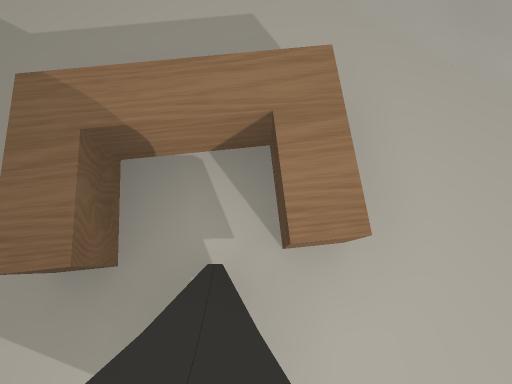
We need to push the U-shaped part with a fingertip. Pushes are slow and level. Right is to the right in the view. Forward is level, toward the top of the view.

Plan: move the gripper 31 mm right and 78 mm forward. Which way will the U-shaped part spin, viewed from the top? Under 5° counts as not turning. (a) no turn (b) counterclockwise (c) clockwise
b
